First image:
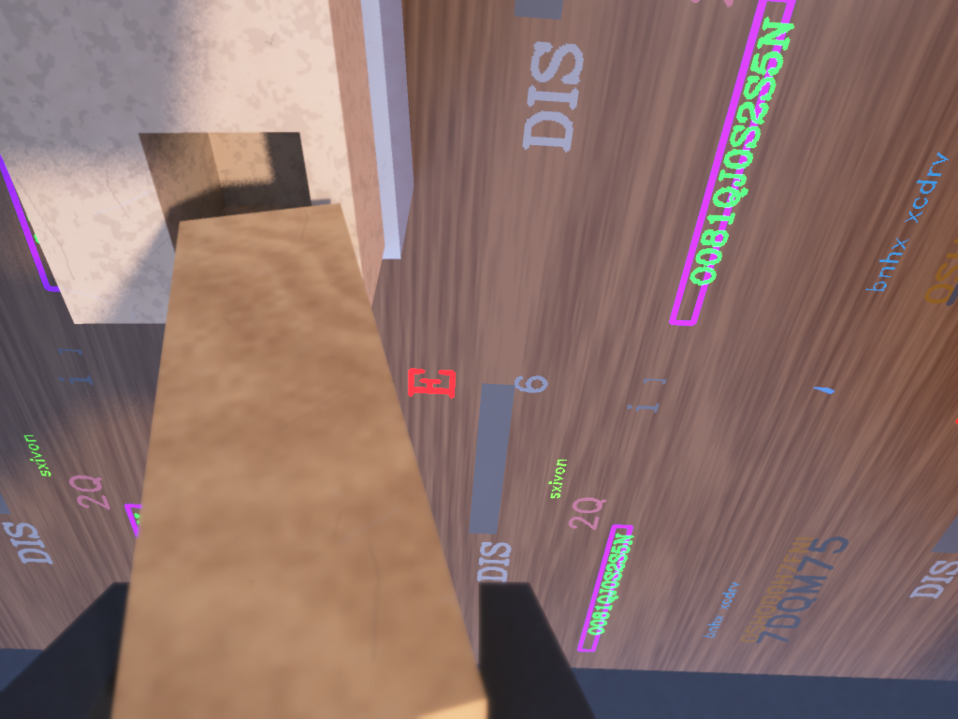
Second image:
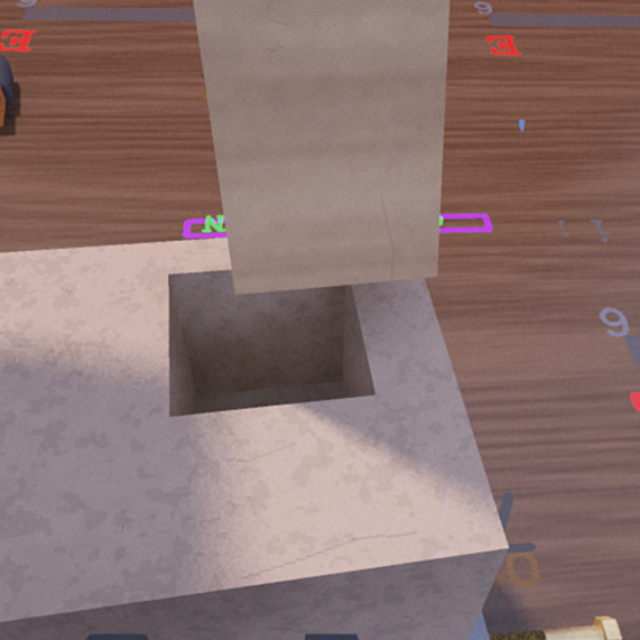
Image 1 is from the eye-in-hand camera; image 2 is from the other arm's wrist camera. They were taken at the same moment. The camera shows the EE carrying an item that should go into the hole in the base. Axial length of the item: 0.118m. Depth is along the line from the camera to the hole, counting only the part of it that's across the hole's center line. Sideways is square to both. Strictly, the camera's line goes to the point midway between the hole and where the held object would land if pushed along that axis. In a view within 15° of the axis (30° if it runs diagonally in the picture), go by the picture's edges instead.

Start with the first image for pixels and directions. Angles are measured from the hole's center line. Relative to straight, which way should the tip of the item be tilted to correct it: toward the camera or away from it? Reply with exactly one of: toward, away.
toward

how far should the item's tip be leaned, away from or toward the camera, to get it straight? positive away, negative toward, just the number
-10°

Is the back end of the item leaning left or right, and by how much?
Right, 13°

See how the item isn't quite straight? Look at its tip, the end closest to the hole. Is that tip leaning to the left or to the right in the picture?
Left

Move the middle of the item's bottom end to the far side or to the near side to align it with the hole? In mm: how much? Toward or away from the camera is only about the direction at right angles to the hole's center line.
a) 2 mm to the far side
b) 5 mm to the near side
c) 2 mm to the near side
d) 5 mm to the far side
b

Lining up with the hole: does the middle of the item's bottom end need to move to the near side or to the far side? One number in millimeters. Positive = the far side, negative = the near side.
-5

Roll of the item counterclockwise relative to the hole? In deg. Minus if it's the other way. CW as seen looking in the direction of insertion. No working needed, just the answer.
0
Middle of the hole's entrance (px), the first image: [236, 207]
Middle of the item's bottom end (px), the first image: [275, 279]
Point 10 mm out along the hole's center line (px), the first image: [224, 226]
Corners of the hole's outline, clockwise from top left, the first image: [138, 132], [299, 131], [322, 272], [181, 273]
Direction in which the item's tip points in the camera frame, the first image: [-0.27, -0.58, 0.77]
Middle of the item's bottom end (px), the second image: [326, 242]
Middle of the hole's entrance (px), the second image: [266, 331]
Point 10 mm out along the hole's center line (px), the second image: [262, 292]
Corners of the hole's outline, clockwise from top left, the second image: [168, 274], [345, 260], [375, 395], [169, 417]
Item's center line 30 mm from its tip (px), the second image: [316, 71]
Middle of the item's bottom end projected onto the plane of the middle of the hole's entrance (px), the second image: [326, 290]
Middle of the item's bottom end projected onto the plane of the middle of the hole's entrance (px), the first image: [286, 254]
